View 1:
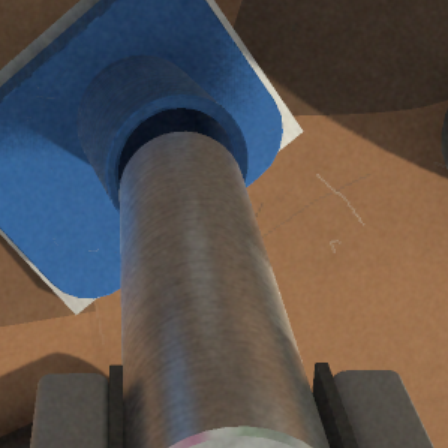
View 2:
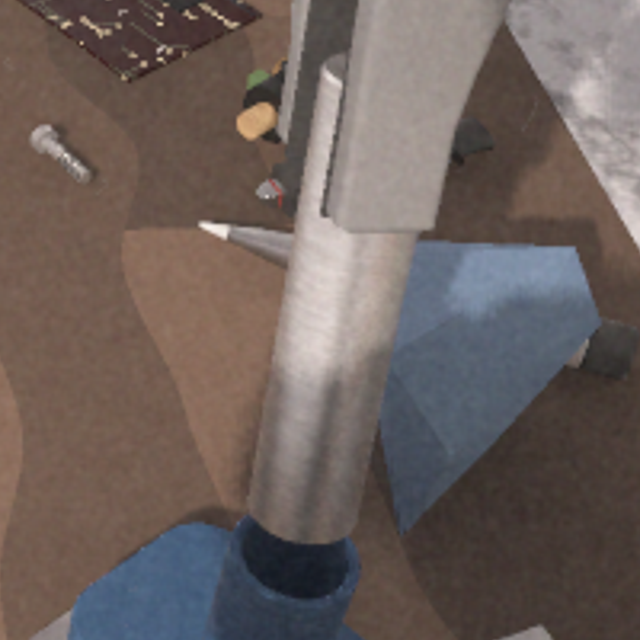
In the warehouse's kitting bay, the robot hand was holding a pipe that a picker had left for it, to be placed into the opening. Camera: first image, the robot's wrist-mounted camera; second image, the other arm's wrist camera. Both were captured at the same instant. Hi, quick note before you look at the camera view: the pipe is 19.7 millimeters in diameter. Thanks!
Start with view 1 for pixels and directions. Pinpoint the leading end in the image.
[181, 193]

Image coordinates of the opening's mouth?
[178, 169]

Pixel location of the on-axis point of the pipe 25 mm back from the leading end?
[191, 255]

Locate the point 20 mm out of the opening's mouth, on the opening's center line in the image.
[209, 209]

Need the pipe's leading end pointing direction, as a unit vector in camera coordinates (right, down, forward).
[-0.02, -0.52, 0.86]

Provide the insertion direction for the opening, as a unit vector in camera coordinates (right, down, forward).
[-0.20, -0.49, 0.85]

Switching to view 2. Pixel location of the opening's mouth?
[295, 553]

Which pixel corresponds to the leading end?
[302, 509]

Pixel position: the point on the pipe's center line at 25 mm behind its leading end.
[324, 394]

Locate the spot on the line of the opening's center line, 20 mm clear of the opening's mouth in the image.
[320, 479]

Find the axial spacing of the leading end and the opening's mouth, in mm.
9.9

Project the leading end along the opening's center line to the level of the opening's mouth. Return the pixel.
[290, 545]

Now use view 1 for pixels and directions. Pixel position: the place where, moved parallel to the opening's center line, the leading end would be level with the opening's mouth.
[167, 173]

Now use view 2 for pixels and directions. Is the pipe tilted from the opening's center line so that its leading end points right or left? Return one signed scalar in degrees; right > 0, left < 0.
6

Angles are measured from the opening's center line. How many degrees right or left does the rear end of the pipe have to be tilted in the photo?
6° right.

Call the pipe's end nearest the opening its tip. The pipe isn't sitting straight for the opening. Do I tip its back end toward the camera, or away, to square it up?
Toward

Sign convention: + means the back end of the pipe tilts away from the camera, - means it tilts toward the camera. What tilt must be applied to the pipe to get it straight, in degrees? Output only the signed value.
-9

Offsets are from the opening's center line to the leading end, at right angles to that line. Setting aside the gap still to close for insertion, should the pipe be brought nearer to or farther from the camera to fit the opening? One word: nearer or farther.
nearer

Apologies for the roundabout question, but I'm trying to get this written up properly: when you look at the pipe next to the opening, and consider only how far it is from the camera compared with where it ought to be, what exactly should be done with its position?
Move it closer to the camera

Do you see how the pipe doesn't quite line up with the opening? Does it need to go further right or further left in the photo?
It needs to go further right.

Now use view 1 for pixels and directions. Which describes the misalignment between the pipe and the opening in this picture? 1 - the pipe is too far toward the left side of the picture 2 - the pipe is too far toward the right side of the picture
1

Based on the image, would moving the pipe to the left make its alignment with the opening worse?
Yes

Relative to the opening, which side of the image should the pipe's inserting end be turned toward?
Left

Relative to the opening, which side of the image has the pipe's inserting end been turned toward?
Right

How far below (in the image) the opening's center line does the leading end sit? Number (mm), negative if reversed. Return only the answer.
0.6
